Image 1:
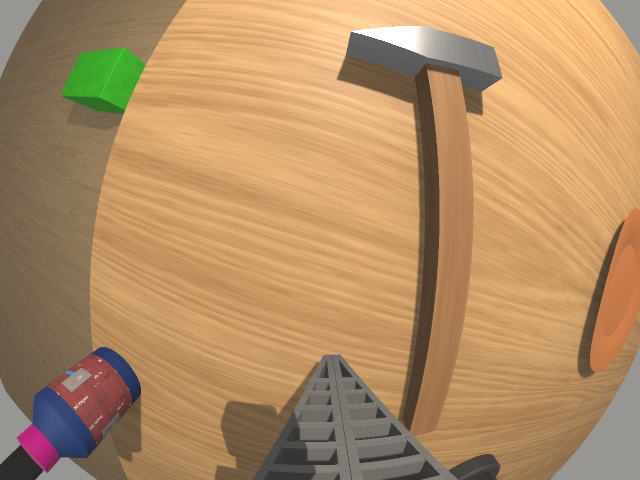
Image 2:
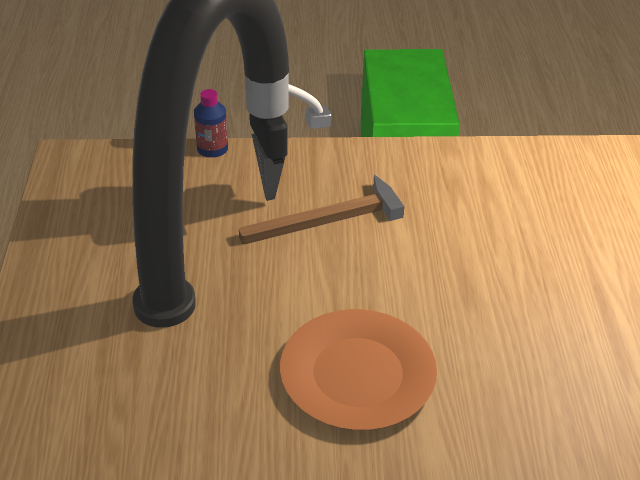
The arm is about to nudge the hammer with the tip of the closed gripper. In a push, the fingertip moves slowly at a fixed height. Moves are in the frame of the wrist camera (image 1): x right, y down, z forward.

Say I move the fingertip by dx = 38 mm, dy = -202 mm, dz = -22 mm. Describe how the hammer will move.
It slides, and turns clockwise by about 35° (seen from above).
